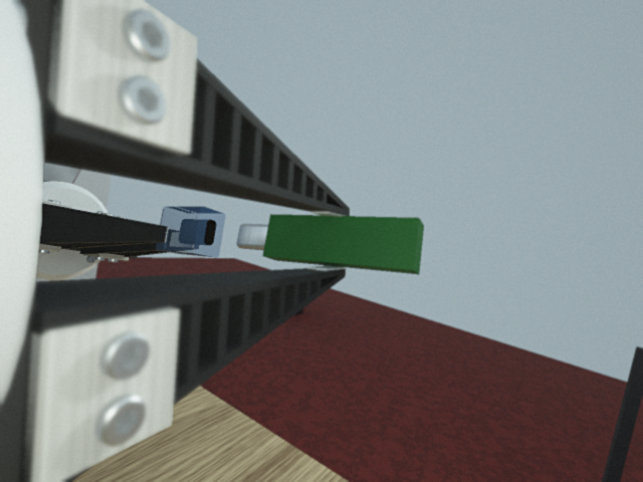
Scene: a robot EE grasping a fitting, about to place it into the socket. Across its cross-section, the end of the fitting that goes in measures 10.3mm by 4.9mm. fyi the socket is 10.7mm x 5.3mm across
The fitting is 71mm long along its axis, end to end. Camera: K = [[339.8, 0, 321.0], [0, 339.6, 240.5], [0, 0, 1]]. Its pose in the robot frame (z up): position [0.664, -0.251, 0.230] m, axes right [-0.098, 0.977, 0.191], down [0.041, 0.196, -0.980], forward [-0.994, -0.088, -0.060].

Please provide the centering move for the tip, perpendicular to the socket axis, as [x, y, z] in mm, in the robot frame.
[5.4, -2.5, 0.7]
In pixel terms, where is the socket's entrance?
(210, 232)
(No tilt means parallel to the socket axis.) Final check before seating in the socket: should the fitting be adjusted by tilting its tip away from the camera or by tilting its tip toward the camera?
It should be adjusted by tilting its tip 3° away from the camera.
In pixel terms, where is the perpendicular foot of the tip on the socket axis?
(231, 233)
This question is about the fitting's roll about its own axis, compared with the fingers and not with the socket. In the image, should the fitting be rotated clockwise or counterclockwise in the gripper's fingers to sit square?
counterclockwise
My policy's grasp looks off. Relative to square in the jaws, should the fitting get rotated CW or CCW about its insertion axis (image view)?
CCW
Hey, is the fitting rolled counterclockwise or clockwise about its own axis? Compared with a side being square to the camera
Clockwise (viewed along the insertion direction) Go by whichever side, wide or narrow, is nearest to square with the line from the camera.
clockwise
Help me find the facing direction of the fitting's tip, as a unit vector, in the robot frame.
[-0.36, -0.92, -0.14]
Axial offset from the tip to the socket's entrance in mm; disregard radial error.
11.6 mm
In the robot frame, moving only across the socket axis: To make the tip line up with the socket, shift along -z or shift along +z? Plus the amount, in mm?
+z, 0.7 mm
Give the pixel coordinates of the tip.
(241, 235)
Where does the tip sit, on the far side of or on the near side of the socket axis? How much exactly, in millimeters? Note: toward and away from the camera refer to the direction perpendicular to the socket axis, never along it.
far side, 6.0 mm
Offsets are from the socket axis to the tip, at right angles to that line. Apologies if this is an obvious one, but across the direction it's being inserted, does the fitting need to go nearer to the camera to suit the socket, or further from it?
nearer
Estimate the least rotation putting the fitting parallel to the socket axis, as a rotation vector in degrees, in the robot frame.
[1, 0, -3]
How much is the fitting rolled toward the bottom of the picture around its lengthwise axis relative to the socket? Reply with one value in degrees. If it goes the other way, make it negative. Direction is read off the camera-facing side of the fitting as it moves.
-3
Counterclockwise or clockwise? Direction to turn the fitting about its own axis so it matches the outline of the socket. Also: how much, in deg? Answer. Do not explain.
counterclockwise, 3°
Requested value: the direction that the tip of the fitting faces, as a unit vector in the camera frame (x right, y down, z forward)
[-0.89, -0.06, 0.45]
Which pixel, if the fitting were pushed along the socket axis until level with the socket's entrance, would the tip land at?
(221, 235)
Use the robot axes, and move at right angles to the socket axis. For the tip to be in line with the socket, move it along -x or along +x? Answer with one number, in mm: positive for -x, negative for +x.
-5.4
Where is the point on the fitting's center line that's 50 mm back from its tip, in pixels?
(356, 243)
